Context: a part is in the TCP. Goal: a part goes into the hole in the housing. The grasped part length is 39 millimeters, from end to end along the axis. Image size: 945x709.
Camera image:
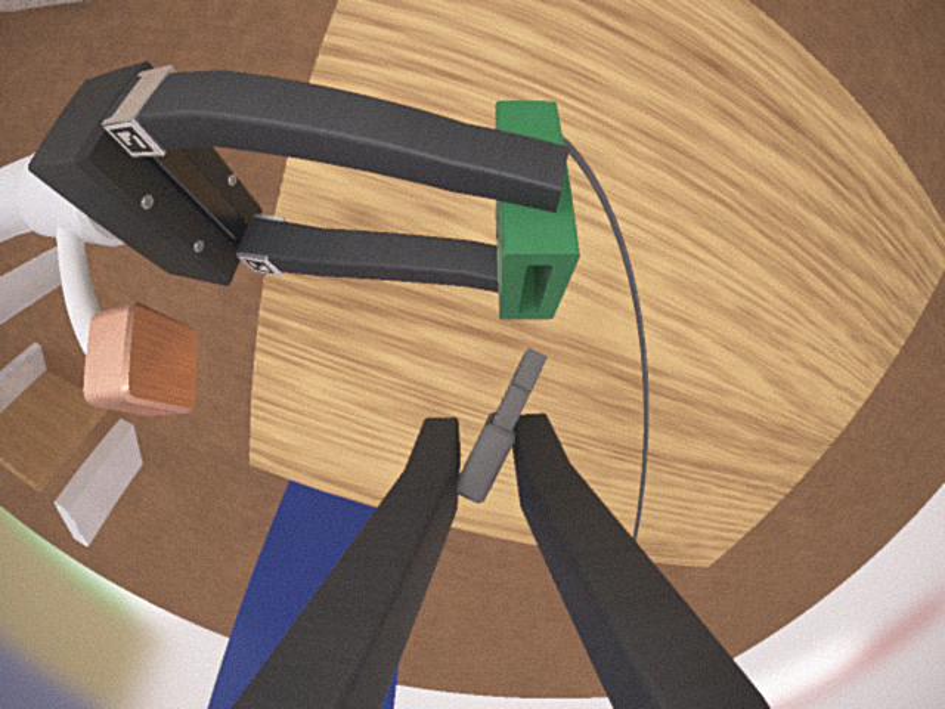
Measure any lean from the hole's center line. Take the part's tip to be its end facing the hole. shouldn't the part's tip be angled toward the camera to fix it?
no
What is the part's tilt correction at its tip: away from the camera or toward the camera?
The tip needs 9° away from the camera.
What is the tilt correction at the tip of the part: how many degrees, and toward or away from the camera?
9° away from the camera
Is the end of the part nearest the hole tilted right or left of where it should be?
right
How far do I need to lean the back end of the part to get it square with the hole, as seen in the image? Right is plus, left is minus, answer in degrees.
28°
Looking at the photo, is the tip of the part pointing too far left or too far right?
It's pointing too far right.
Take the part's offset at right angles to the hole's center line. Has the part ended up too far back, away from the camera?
Yes
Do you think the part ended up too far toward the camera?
No
